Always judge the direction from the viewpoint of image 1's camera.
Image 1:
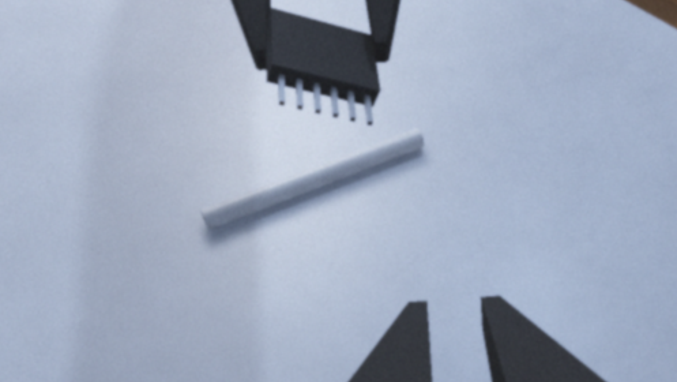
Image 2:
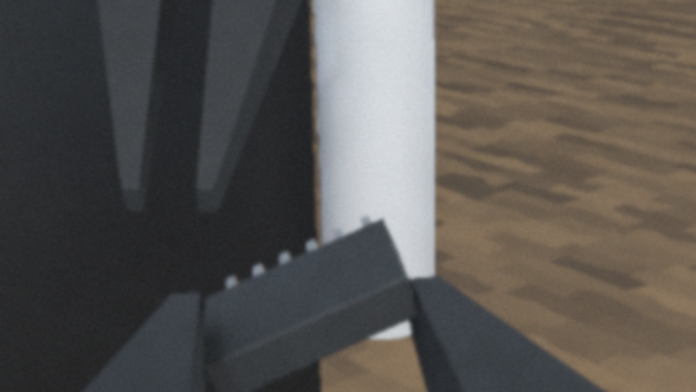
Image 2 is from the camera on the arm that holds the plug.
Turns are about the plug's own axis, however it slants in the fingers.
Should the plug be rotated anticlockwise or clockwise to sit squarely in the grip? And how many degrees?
21.7° anticlockwise

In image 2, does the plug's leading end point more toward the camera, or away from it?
Away

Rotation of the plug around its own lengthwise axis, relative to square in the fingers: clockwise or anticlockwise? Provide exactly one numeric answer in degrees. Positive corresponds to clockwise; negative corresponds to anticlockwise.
21.7

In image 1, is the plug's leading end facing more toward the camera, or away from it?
Toward
